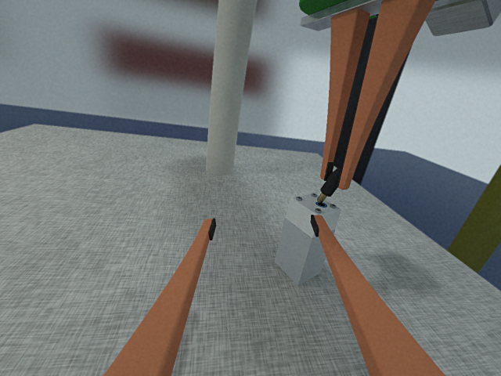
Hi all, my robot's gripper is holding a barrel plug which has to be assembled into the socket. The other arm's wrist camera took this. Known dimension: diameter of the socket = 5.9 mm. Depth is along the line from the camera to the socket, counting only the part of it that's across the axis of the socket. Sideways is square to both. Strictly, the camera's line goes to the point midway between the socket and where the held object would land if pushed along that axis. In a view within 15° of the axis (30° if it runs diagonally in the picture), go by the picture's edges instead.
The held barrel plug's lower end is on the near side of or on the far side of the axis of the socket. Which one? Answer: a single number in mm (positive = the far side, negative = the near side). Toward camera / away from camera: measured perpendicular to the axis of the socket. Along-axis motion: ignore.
2.2

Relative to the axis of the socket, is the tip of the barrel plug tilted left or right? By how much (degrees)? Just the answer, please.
left, 17°

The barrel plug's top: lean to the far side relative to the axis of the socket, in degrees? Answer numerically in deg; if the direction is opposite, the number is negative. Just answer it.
-7
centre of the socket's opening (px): (321, 204)
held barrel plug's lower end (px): (319, 201)
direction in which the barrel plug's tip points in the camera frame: [-0.36, 0.74, 0.57]
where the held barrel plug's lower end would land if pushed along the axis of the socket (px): (318, 202)
